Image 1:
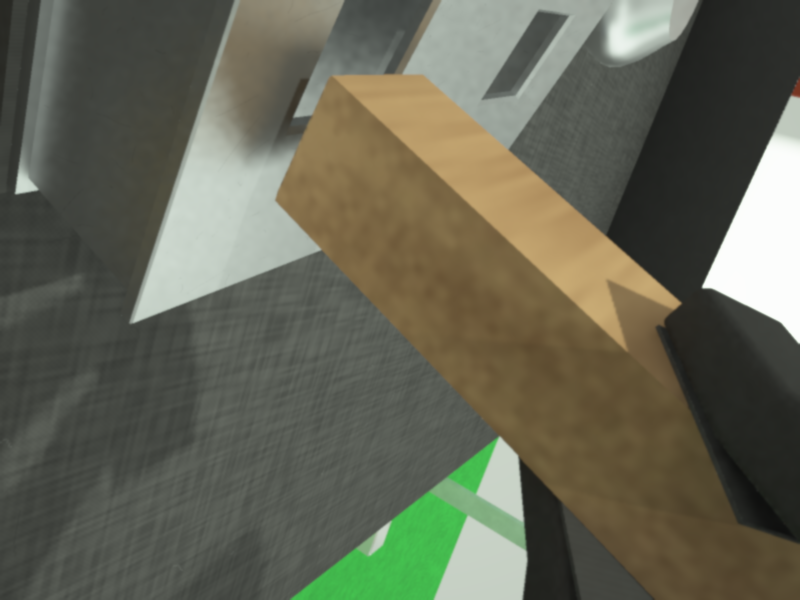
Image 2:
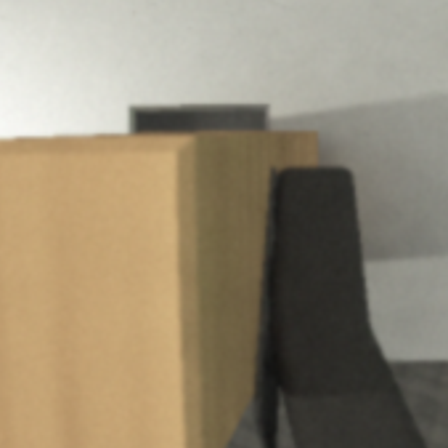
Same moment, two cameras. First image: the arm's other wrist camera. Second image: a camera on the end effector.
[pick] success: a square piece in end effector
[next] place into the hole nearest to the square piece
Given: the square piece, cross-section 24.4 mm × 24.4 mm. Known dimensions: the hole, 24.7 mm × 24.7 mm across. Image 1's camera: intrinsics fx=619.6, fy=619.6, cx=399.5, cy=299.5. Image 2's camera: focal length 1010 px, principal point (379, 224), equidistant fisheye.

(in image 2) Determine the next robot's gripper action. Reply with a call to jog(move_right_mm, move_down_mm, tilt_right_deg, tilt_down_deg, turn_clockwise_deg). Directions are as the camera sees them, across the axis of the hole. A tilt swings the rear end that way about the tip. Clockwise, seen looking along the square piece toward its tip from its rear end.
jog(-10.2, -4.0, 0, -2, 0)
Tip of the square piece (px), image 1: (346, 132)
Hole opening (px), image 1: (366, 63)
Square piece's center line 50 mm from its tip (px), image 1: (558, 336)
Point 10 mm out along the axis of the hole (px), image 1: (407, 99)
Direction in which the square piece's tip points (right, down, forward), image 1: [-0.67, -0.70, 0.25]
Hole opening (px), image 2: (198, 177)
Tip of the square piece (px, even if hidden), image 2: (249, 199)
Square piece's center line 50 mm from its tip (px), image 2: (195, 227)
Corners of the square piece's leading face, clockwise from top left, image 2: (187, 137), (312, 136), (312, 262), (189, 262)
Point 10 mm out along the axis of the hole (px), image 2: (187, 177)
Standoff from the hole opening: 4.6 mm
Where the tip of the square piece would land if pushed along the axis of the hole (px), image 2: (253, 199)
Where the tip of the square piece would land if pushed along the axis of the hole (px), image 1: (328, 116)
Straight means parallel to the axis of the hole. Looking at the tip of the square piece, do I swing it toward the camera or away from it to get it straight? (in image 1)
Toward
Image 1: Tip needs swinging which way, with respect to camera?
Toward the camera.
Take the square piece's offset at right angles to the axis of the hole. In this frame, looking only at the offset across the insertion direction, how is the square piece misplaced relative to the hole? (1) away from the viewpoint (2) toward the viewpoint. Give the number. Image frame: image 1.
1
